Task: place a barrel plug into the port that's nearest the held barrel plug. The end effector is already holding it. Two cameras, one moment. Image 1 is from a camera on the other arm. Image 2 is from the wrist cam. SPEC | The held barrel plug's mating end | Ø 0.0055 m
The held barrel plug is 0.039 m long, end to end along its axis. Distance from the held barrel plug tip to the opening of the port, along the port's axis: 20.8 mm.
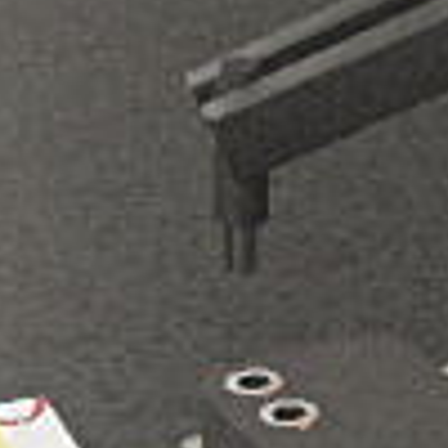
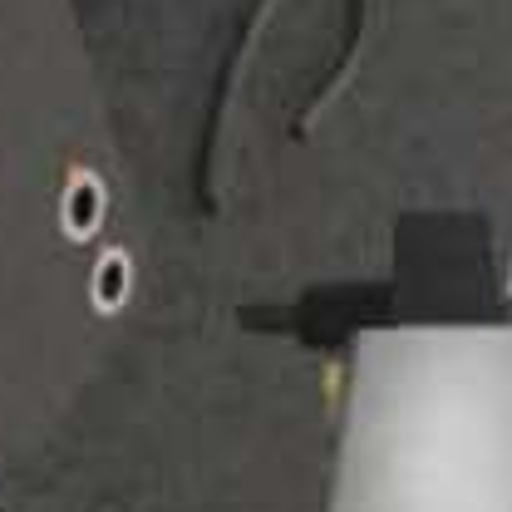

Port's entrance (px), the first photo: (253, 382)
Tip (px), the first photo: (241, 270)
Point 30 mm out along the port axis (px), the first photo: (248, 223)
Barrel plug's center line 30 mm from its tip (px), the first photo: (239, 115)
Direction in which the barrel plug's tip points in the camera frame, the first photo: [-0.03, 0.83, 0.55]
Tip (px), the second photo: (243, 313)
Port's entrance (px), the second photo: (111, 281)
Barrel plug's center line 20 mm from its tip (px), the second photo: (374, 317)
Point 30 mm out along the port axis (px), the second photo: (297, 321)
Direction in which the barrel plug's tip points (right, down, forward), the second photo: [-0.93, 0.02, 0.37]
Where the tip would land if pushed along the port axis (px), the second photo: (118, 285)
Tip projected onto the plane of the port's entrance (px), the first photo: (245, 379)

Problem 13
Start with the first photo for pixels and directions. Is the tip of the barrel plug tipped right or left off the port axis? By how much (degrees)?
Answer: Left, 1°

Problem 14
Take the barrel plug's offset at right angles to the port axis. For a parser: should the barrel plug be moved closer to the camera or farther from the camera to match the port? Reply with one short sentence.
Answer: It should be moved closer to the camera.

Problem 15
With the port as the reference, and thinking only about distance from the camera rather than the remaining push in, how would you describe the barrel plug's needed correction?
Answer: Closer to the camera

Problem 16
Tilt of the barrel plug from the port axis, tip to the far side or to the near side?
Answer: Far side

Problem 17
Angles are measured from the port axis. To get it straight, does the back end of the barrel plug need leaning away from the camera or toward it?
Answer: Away from the camera

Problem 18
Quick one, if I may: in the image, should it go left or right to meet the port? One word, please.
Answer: right

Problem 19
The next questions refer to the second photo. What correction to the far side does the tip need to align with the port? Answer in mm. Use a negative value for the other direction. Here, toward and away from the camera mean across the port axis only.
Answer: -1.9

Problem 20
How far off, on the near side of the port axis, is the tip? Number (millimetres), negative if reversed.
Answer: -1.9

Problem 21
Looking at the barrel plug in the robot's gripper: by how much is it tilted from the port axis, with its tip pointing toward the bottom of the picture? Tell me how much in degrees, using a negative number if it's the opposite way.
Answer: 8

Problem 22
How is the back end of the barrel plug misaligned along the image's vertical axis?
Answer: Tilted up
